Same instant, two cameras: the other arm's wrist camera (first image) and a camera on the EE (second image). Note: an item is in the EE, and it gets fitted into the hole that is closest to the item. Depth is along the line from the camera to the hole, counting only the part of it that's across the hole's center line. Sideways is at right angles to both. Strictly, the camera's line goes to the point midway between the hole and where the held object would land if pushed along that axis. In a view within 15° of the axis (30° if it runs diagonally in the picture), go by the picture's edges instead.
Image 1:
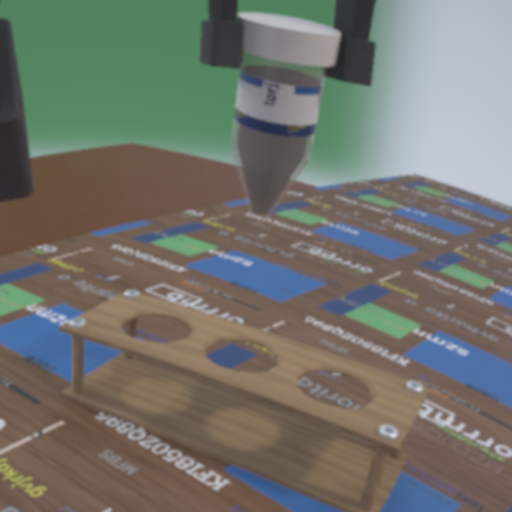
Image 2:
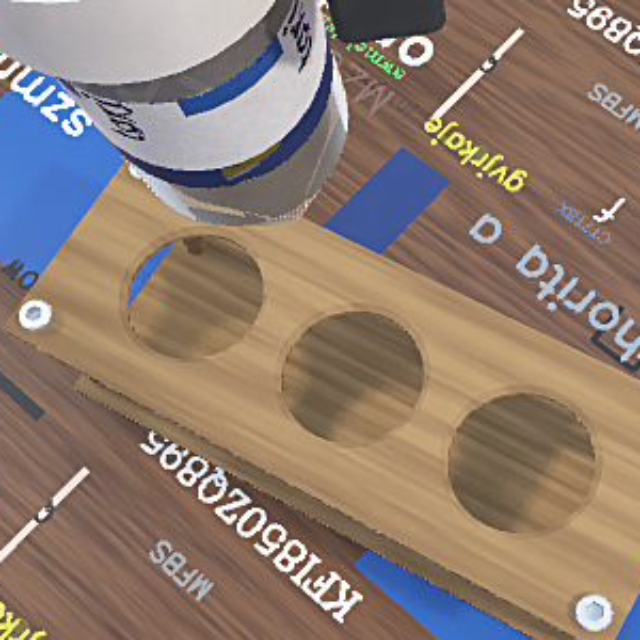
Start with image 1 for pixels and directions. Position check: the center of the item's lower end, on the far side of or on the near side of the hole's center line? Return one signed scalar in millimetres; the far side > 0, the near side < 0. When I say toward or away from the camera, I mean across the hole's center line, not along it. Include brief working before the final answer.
Image 1: lower end at (259, 213), hole at (242, 352)
Image 2: lower end at (283, 203), hole at (351, 373)
Let g be the gap along the axis, d the offset away from image 1's camera, and s the offset to the right in image 1
s ≈ 0.1 mm
In image 1 it looks 50.2 mm out along the axis: 0.9 g + 0.44 d = 50.2
In image 2 it looks 25.9 mm out along the axis: 0.44 g + 0.76 d - 0.48 s = 25.9
Solving: g = 54.5 mm, d = 2.6 mm
Answer: 2.6
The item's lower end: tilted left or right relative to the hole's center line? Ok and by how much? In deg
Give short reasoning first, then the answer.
Lower end at (259, 213)
50 mm back along its center line: (281, 78)
If it were straight, that would be at (272, 74)
The difference has a component of 8.8 px right
At about 3.13 px/mm, that's 8.8 / 3.13 = 2.8 mm
Its back end leans asin(2.8 / 50) = 3° that way, so its lower end points left
Answer: left, 3 degrees
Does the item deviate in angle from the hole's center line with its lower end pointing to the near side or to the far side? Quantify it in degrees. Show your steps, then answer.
If it were straight, the item would be seen about 76° from end-on
It's seen about 66° from end-on
Its back end leans 76 - 66 = 10° to the near side, so its lower end points to the far side
Answer: far side, 10 degrees
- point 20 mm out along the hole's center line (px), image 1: (248, 305)
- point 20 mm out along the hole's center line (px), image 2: (330, 328)
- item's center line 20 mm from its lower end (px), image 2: (245, 134)
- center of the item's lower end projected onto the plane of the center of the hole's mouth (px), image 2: (354, 362)
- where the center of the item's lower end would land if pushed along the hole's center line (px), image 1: (243, 350)
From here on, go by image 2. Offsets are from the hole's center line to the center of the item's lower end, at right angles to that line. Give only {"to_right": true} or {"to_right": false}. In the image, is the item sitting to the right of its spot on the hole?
{"to_right": true}
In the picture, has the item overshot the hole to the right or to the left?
It has overshot to the right.
